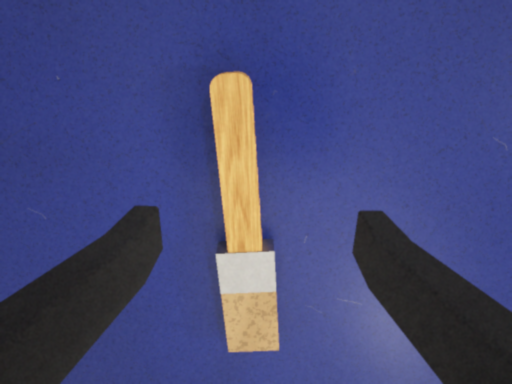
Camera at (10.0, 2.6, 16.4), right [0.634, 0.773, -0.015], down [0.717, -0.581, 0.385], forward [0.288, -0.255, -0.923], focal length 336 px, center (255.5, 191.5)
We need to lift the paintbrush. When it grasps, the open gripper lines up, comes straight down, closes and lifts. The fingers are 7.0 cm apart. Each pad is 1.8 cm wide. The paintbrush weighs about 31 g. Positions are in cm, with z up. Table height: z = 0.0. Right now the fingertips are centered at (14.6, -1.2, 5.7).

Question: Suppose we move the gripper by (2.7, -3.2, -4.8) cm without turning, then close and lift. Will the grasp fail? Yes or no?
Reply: No

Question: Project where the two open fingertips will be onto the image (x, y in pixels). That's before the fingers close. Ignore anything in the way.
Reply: (180, 252) and (309, 255)

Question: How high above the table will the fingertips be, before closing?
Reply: 0.9 cm

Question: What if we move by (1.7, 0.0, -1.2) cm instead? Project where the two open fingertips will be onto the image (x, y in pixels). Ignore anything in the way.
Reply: (198, 243) and (370, 247)

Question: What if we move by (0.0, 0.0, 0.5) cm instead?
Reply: (156, 236) and (359, 240)
